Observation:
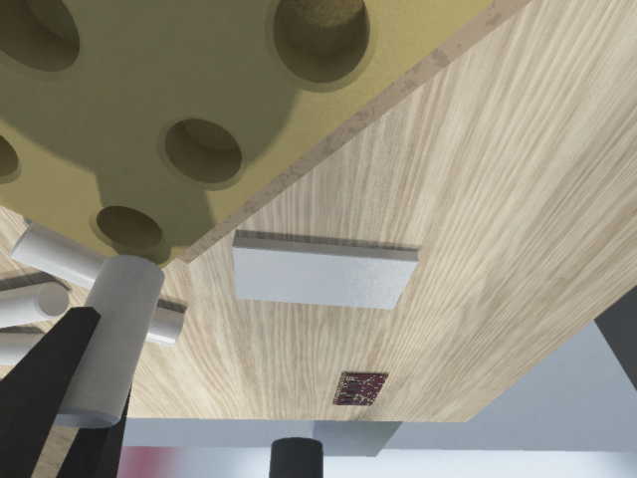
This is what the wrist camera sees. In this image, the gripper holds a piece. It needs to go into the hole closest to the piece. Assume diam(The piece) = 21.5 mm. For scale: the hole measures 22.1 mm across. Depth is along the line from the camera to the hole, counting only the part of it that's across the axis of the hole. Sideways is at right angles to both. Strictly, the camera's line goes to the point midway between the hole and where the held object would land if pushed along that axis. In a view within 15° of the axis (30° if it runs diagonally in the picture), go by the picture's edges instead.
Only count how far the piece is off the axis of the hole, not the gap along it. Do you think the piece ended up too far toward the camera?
No
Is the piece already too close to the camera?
No
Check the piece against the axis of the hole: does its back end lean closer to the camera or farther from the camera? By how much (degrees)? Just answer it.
farther, 3°
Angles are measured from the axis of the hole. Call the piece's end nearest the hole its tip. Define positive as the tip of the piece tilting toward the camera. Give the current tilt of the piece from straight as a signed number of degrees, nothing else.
3
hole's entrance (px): (128, 232)
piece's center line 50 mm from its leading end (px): (78, 415)
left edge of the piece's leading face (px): (108, 261)
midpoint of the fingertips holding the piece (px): (108, 332)
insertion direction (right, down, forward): [0.00, -0.73, 0.68]
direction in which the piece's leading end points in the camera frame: [0.00, -0.78, 0.63]
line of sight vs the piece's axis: 60°
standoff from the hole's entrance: 6 mm
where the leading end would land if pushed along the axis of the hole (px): (141, 256)
